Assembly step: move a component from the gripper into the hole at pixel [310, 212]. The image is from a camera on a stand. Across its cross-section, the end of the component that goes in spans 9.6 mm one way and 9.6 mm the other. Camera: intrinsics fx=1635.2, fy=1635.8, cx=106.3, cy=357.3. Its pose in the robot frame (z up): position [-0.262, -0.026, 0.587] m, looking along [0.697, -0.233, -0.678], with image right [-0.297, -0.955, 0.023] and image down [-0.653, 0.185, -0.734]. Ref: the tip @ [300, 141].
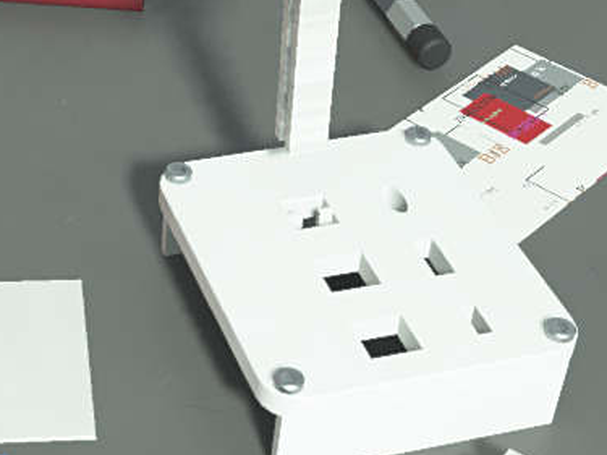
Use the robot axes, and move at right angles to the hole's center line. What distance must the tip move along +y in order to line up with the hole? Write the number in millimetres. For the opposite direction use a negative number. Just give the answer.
2.0
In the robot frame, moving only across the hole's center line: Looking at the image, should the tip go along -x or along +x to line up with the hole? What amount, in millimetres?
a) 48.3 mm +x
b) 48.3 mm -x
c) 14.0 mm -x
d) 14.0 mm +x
c
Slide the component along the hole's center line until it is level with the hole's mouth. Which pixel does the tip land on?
[296, 177]
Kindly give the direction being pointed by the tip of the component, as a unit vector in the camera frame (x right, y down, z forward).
[0.01, 0.73, 0.69]
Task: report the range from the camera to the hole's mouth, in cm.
39.8 cm
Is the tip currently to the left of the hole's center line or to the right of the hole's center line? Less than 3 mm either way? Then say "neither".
left
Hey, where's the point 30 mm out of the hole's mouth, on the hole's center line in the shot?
[324, 107]
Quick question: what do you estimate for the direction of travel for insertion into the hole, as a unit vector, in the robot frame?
[0.00, 0.00, -1.00]
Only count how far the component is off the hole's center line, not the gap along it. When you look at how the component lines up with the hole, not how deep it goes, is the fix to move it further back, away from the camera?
No
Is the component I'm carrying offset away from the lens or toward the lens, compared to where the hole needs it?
It's offset away from the lens.
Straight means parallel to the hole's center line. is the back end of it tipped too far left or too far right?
left
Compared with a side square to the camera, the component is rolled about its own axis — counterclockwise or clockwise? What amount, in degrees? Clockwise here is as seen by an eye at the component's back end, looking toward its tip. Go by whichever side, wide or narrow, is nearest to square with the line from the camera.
counterclockwise, 24°
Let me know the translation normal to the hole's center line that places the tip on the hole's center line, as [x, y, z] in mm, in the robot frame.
[-14.0, 2.0, 0.0]
